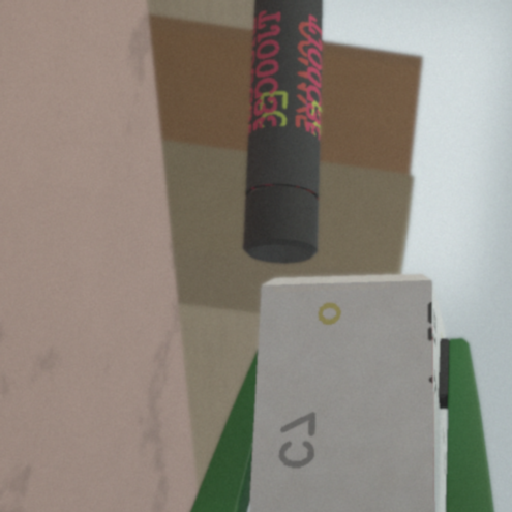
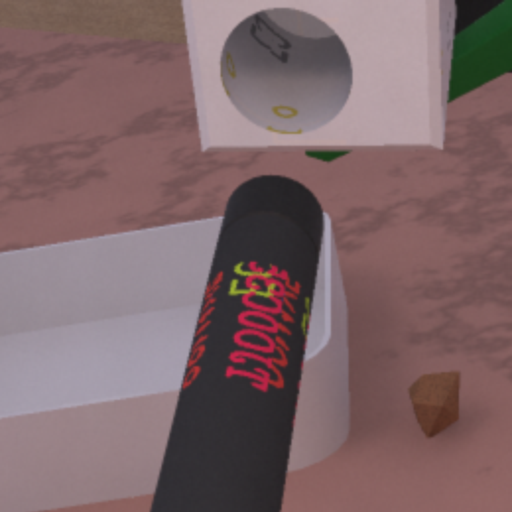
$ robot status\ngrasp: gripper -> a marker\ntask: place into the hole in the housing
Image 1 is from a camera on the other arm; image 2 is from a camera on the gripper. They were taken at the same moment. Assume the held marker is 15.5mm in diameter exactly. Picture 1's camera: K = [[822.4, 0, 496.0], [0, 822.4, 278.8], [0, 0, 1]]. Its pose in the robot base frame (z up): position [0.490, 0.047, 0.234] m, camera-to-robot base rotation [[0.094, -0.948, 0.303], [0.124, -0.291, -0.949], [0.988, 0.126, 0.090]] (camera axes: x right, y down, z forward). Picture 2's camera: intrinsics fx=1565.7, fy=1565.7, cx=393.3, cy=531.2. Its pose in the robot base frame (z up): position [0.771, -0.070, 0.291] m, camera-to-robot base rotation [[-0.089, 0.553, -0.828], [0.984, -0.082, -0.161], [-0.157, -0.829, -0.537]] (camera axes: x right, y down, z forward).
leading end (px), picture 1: (280, 254)
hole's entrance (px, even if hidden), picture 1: (362, 307)
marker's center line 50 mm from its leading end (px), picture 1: (287, 45)
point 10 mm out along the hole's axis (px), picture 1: (363, 261)
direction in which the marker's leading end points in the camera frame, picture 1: [0.04, 0.96, -0.27]
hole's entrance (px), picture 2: (286, 72)
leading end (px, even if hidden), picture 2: (275, 216)
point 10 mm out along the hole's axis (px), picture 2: (278, 101)
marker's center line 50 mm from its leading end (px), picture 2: (236, 408)
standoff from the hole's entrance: 12.6 mm
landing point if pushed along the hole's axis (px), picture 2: (285, 177)
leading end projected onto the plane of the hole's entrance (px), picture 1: (277, 312)
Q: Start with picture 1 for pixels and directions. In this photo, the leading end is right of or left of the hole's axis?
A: left
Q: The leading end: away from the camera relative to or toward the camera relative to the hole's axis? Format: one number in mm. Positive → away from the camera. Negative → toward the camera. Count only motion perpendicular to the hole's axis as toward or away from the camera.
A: +5.5
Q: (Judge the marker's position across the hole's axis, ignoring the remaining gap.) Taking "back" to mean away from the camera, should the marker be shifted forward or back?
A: forward
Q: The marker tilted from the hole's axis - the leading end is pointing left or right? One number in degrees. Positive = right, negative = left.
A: +0.6
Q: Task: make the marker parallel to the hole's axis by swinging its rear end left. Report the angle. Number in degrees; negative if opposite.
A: -0.6
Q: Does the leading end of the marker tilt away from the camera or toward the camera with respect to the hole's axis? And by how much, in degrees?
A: away, 1.3°
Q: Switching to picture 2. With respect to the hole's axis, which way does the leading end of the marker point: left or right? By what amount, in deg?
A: left, 1.4°
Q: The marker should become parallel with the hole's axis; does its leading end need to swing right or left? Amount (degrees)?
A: right, 1.4°
